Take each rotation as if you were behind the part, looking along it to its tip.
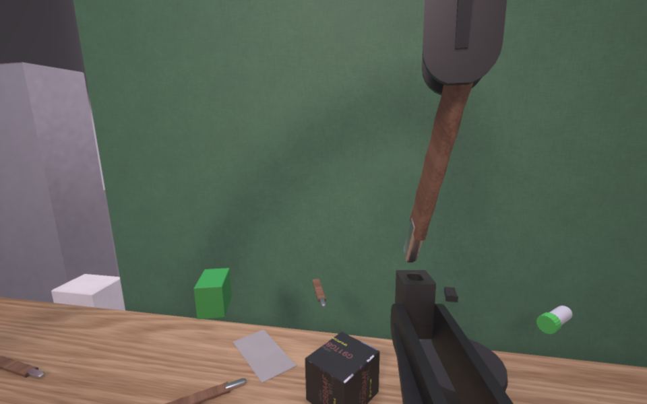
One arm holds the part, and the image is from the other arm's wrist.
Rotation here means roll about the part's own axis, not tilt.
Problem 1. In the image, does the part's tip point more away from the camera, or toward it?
Away
